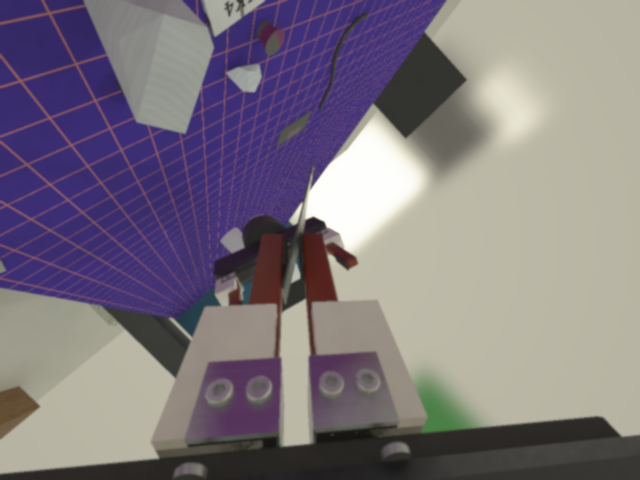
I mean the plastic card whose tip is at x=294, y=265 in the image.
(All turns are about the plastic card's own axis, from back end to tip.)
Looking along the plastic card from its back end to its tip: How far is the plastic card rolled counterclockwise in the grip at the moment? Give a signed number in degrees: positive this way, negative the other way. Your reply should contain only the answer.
-14
